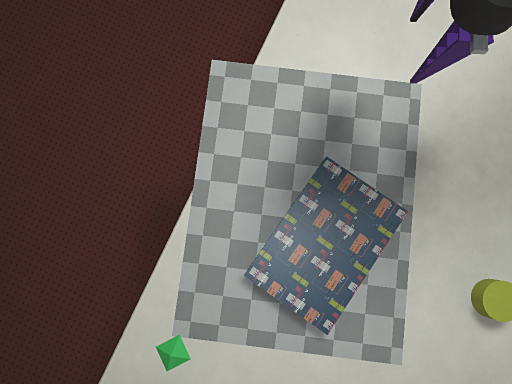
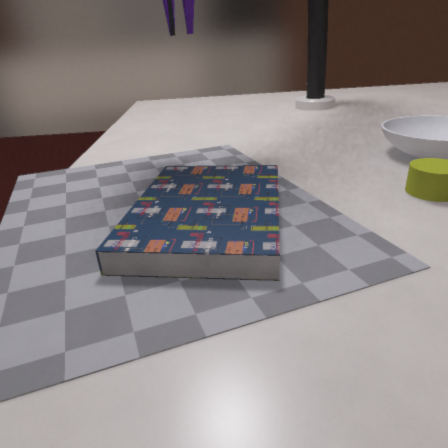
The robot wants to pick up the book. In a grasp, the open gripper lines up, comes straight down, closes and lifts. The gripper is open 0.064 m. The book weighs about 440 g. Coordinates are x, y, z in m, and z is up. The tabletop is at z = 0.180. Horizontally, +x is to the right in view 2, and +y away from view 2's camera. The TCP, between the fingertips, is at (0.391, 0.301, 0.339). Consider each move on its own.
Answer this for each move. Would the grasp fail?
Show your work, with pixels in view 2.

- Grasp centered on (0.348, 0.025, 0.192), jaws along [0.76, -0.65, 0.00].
Open fingertips: (86, 235) and (133, 260)
Their height above the table: 0.012 m
Way in: a finger hits the book at (129, 251).
Answer: Yes

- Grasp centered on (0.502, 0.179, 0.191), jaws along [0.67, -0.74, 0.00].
Open fingertips: (259, 168) and (302, 180)
Their height above the table: 0.011 m
Way in: clear.
The fingers overlap it by 0.009 m from their tips.
They meet a corner or a slope.
That's too steep for friction to hold.
Answer: Yes
